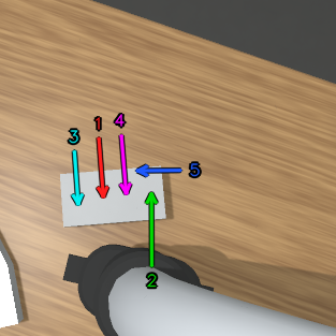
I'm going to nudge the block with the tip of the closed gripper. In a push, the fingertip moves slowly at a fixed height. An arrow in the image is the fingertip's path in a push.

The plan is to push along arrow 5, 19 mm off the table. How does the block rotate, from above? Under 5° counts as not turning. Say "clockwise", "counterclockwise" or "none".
counterclockwise
